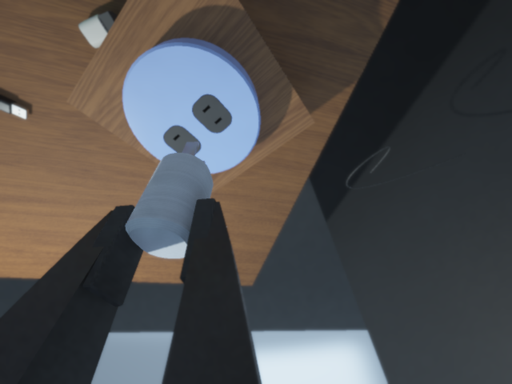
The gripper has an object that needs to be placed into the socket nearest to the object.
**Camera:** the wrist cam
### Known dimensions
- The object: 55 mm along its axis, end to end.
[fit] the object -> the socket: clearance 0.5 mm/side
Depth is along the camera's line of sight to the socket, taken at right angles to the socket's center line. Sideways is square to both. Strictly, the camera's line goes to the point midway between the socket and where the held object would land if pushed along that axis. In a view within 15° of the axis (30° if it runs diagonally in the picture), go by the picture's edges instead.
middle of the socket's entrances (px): (212, 115)
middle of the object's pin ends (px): (196, 152)
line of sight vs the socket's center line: 24°
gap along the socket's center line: 67 mm
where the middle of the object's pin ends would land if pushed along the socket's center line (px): (210, 105)
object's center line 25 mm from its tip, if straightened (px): (188, 182)
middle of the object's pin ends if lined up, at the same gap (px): (200, 163)

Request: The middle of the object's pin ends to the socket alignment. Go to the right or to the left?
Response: right

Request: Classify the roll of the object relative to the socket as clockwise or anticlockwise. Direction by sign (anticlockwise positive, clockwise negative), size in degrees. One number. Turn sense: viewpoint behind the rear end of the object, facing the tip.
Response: -35

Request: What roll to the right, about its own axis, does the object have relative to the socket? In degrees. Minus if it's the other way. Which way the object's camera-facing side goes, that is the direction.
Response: 35

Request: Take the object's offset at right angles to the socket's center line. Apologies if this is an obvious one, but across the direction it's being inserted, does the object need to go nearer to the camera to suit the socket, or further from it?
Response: further

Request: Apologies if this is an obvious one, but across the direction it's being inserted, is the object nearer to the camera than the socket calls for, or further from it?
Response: nearer

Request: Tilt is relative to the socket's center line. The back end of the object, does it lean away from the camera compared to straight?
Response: Yes

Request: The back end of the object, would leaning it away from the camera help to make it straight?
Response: No

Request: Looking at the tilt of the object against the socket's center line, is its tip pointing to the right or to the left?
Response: right

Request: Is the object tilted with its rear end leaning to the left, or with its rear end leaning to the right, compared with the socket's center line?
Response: left
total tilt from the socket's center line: 7°
